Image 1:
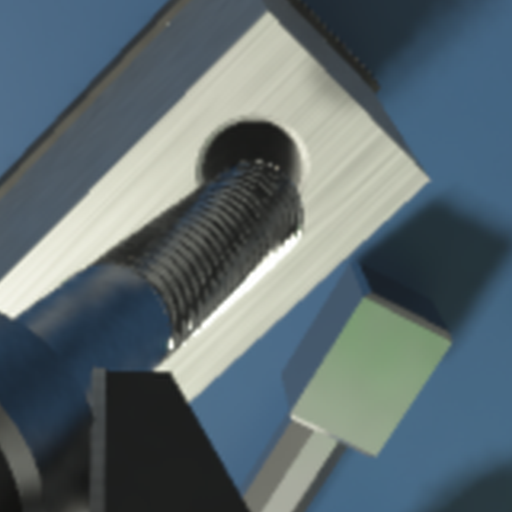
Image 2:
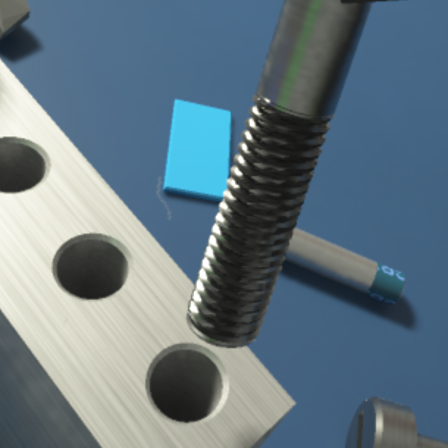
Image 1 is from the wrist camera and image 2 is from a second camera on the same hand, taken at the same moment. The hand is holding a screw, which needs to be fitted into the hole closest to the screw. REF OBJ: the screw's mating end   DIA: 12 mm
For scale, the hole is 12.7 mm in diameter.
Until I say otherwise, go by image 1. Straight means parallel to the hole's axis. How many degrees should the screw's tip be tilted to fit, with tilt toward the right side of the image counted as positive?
-24°

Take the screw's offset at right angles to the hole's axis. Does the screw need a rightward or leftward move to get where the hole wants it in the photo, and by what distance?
Rightward, 0.7 mm

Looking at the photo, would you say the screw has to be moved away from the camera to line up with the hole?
Yes
